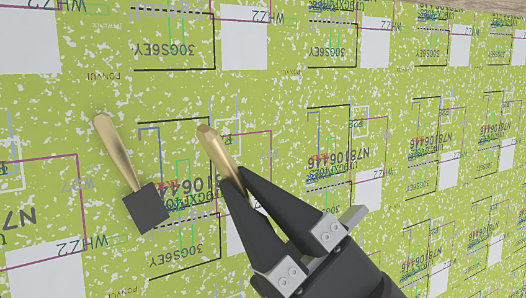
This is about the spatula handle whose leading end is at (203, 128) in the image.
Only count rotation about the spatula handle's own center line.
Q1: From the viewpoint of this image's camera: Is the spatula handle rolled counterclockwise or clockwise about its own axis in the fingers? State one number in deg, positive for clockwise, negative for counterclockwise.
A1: -5
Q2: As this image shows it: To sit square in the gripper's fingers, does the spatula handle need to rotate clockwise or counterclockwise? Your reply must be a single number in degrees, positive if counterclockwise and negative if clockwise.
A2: -5
